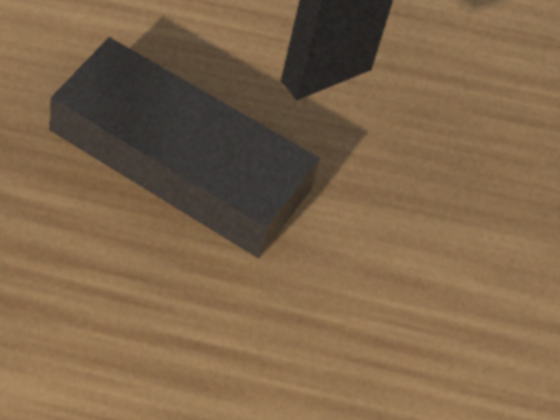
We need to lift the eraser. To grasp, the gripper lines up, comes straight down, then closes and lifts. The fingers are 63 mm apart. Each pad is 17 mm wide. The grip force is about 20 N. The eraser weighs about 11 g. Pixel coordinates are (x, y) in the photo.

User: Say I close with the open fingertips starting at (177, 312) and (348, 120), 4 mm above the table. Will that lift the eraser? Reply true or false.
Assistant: true
